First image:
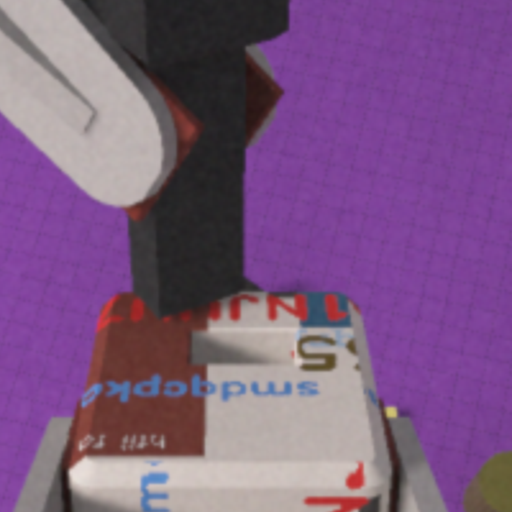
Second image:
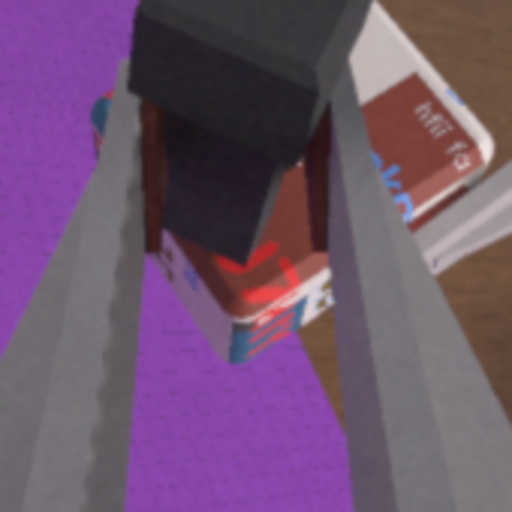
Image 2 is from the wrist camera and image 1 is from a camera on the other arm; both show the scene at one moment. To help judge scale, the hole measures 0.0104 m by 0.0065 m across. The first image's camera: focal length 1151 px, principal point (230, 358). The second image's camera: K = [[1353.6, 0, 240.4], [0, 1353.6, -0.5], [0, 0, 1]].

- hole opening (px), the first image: (244, 345)
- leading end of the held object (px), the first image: (188, 291)
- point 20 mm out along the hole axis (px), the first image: (245, 154)
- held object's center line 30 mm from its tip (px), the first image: (179, 9)
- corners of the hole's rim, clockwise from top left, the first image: (192, 328), (295, 328), (298, 362), (190, 362)
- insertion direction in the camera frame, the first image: [0.00, 0.85, 0.53]
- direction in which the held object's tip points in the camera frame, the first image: [0.00, 0.80, 0.60]
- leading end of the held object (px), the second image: (210, 219)
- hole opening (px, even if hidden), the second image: (252, 132)
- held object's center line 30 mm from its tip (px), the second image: (249, 52)
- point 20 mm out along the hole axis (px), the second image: (263, 31)
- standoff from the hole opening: 1 mm
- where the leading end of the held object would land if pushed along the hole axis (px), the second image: (210, 224)
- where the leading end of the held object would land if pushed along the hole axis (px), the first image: (188, 301)
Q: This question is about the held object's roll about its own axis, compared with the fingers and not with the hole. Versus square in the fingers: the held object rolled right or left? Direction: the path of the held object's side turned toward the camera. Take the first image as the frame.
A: left
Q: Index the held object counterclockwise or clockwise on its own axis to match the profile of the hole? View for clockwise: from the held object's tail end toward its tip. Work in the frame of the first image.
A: clockwise
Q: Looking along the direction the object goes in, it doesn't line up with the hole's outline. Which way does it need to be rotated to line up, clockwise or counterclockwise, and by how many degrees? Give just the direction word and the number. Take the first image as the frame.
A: clockwise 31
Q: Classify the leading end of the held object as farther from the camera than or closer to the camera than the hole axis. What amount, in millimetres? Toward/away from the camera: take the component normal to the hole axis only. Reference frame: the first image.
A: farther, 9 mm
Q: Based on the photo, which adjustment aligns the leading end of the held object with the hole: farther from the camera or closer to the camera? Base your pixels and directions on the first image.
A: closer
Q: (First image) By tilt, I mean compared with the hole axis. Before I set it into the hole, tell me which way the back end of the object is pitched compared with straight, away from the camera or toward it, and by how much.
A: Toward the camera by 5°
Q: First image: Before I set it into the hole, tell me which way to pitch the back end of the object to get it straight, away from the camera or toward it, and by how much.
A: Away from the camera by 5°
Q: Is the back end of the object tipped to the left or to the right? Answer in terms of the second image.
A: right
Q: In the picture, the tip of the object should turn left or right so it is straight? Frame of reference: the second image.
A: right
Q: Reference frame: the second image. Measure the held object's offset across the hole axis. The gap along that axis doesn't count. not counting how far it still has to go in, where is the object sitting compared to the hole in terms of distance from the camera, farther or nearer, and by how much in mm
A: nearer, 10 mm
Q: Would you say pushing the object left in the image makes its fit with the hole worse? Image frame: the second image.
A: Yes
